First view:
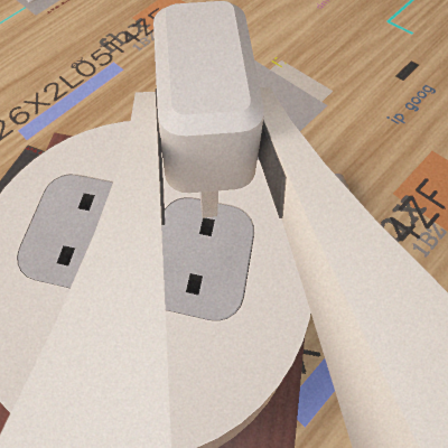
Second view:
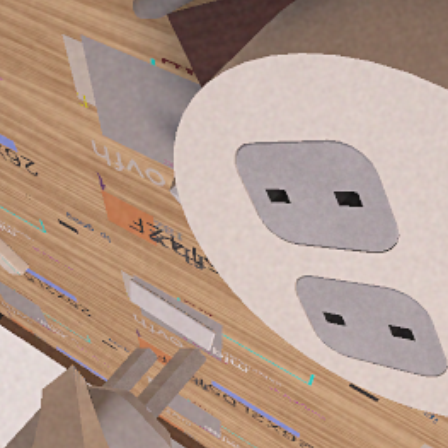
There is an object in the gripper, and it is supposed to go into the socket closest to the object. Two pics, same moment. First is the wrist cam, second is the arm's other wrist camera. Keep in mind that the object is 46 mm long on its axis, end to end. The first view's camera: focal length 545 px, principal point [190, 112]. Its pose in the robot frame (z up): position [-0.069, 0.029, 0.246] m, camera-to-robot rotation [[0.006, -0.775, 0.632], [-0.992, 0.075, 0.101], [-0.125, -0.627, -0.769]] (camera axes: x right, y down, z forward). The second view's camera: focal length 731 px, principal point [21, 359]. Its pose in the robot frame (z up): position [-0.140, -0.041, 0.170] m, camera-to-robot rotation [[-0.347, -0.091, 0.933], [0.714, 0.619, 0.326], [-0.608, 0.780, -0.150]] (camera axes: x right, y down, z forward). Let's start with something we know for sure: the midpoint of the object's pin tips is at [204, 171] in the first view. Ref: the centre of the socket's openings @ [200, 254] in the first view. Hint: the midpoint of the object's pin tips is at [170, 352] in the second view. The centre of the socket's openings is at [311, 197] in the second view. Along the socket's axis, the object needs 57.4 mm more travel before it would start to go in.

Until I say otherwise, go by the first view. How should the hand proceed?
Roll the object 16.9° clockwise, as seen from its rear end. Then slide it straight in.

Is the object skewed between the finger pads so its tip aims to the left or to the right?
Right

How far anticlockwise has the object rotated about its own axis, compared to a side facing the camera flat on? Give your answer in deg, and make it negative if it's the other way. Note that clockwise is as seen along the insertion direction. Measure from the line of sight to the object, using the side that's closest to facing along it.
5.3
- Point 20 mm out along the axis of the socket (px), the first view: [202, 229]
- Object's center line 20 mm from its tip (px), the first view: [204, 128]
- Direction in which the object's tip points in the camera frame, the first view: [0.02, 0.61, 0.79]
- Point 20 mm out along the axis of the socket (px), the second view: [264, 248]
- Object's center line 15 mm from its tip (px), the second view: [130, 397]
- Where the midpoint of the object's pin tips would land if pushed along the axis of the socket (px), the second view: [312, 197]
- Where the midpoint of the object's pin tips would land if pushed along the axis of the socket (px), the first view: [201, 255]
